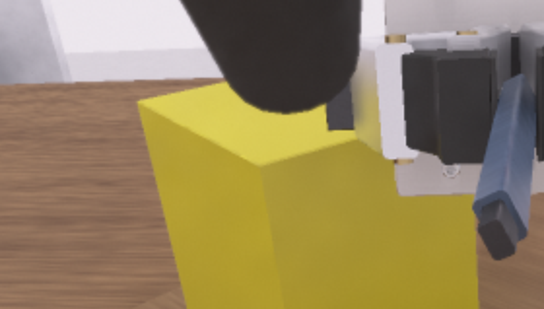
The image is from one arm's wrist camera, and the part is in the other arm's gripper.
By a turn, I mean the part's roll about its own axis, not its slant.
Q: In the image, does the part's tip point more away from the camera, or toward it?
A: Toward

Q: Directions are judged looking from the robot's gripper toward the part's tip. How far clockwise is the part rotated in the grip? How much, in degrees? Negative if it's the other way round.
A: 26

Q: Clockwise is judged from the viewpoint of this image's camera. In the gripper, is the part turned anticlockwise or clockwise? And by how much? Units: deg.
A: 26 deg anticlockwise
